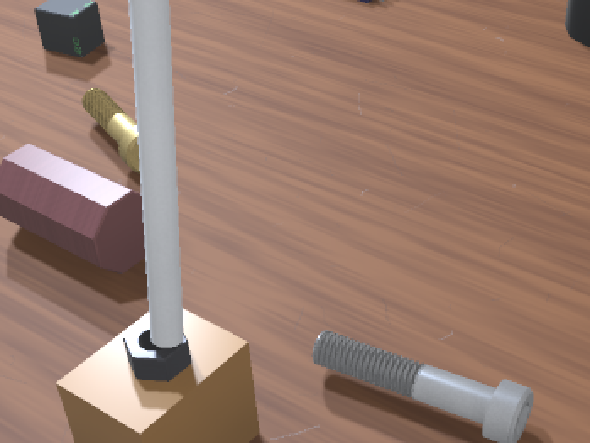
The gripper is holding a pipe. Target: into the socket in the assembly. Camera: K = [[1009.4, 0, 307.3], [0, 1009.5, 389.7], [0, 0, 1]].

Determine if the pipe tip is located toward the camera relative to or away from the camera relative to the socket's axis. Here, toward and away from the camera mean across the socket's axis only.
toward
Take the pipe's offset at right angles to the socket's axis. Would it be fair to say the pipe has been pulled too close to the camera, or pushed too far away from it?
pulled
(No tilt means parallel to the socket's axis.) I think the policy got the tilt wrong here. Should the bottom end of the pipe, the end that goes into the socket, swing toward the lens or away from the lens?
away
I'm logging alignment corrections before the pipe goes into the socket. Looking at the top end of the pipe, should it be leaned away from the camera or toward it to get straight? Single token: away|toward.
toward
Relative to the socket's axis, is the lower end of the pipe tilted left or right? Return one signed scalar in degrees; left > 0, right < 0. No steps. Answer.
6.8
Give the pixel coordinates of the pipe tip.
(167, 338)
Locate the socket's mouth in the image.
(155, 338)
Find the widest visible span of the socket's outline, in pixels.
33 px
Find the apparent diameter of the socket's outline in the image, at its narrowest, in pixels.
21 px
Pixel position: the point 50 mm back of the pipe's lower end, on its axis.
(158, 168)
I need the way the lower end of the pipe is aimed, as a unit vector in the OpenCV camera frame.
[-0.04, 0.80, 0.60]
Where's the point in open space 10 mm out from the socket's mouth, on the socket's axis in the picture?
(149, 311)
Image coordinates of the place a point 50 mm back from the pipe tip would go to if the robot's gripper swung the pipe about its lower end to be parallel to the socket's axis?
(136, 182)
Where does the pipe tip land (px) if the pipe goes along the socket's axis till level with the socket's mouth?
(168, 344)
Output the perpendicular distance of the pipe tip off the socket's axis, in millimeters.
4.6 mm
